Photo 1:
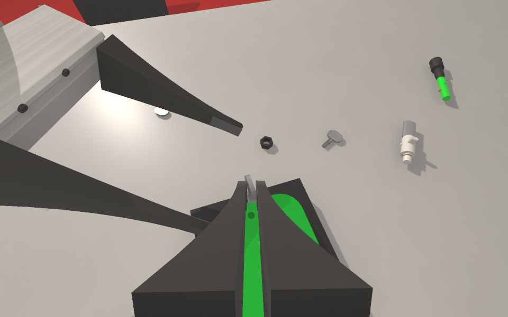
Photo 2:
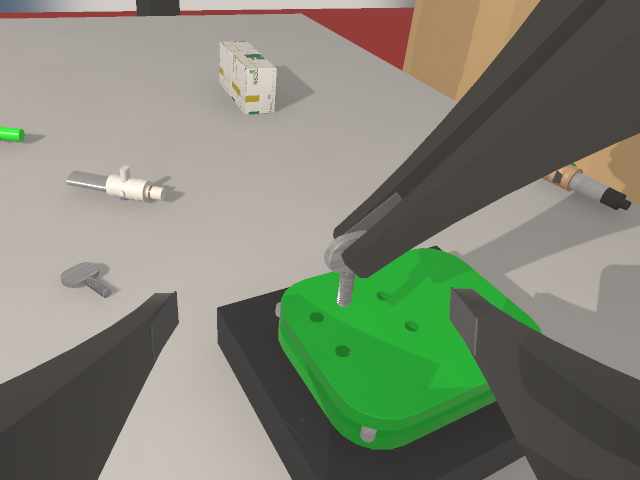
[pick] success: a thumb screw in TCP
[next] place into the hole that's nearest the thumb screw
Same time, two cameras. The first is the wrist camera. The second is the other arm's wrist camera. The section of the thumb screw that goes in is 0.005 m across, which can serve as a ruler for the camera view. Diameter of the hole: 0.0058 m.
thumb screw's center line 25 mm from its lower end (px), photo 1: (250, 185)
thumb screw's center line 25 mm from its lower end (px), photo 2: (353, 241)
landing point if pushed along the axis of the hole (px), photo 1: (251, 211)
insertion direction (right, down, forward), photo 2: [-0.10, 0.82, 0.57]
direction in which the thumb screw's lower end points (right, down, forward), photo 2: [-0.10, 0.81, 0.57]
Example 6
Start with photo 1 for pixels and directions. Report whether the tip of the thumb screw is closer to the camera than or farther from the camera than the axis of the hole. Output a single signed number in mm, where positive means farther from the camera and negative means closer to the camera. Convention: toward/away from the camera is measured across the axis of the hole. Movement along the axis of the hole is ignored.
2.8
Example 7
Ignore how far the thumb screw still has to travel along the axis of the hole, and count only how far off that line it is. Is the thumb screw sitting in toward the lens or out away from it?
out
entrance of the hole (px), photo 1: (251, 215)
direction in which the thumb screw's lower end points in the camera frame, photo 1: [0.00, 0.53, 0.84]
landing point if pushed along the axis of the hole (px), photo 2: (335, 351)
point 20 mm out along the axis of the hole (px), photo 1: (251, 206)
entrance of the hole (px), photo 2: (342, 351)
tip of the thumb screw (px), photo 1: (250, 200)
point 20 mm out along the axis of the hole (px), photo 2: (350, 310)
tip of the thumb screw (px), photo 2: (343, 301)
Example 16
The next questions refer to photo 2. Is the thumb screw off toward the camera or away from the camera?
toward the camera
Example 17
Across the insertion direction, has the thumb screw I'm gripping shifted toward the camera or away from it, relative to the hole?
It has shifted toward the camera.
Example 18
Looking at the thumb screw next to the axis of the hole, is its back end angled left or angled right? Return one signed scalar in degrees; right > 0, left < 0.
-0.2
